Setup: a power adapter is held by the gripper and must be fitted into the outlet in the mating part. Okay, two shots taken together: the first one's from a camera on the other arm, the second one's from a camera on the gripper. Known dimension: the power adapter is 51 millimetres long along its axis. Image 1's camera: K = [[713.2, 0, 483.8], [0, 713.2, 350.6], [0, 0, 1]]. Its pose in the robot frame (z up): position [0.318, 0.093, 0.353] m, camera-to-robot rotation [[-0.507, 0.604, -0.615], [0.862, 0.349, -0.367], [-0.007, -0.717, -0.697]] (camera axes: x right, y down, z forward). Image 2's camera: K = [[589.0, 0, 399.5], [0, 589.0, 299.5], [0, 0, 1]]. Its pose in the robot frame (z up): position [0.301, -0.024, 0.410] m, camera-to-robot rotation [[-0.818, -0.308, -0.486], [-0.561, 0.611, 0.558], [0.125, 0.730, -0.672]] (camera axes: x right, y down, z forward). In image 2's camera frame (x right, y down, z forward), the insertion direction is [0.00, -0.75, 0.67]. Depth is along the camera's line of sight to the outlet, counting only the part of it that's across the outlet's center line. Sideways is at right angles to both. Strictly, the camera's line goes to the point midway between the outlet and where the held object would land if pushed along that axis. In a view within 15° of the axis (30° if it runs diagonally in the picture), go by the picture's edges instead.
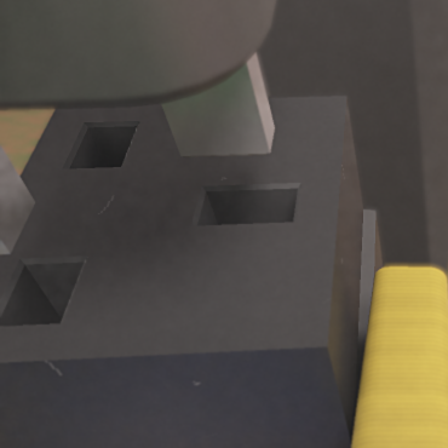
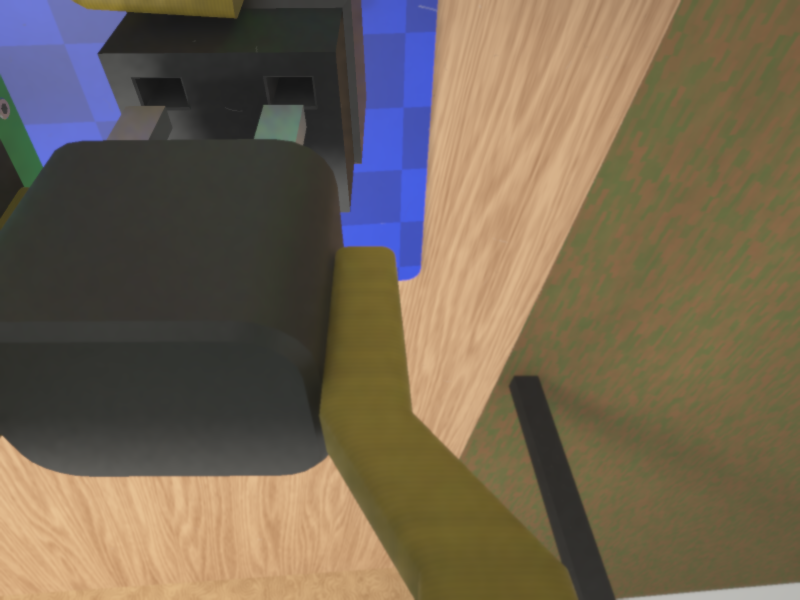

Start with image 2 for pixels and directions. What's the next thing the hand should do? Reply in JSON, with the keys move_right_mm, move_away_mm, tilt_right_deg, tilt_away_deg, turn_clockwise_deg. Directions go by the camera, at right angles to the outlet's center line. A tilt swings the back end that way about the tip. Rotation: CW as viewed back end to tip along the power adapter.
{"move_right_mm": 0.0, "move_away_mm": 0.0, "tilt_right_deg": 0, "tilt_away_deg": 0, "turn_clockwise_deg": 0}
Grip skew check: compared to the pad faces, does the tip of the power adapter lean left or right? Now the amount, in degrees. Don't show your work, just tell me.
0.0°
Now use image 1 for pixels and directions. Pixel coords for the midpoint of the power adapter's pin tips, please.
[148, 148]
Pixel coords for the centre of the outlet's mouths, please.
[171, 206]
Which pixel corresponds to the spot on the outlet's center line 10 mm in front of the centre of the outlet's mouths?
[135, 118]
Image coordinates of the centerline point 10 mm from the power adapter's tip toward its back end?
[105, 45]
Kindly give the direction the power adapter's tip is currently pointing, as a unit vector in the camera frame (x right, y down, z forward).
[-0.02, 0.63, 0.78]
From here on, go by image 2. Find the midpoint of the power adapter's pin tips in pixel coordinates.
[231, 164]
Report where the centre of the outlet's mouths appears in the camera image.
[238, 142]
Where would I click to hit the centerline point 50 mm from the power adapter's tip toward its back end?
[150, 415]
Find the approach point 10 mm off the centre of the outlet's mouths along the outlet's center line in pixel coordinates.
[227, 175]
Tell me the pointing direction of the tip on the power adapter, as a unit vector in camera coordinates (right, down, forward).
[0.00, -0.75, 0.67]
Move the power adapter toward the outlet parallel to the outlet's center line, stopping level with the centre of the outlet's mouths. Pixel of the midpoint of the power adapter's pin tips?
[238, 142]
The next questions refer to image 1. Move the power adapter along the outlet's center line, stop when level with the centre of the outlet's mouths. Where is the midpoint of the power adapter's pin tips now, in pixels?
[171, 206]
